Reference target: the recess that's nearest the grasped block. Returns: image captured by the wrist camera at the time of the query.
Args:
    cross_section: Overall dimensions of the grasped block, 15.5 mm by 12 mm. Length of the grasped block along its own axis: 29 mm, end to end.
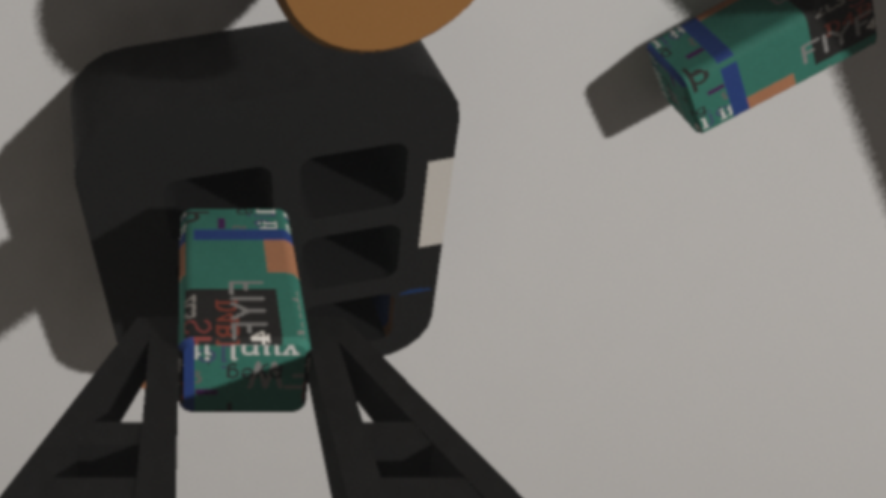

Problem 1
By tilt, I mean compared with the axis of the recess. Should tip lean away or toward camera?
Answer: toward

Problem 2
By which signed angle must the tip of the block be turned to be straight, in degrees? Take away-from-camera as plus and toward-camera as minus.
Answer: -13°

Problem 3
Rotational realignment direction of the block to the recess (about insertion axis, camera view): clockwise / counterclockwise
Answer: counterclockwise

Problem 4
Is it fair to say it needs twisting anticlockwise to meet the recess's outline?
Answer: Yes

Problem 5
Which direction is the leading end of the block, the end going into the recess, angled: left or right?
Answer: right

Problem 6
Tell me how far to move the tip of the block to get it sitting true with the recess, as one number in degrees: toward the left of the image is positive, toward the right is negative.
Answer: 5°

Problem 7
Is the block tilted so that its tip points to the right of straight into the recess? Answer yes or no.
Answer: yes

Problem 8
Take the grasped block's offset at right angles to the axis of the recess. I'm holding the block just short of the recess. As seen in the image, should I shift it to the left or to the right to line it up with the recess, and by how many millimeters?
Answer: To the left, 0.8 mm

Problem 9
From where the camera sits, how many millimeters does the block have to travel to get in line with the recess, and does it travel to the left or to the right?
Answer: 0.8 mm, to the left

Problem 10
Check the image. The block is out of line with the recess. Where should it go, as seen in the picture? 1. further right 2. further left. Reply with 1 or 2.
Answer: 2
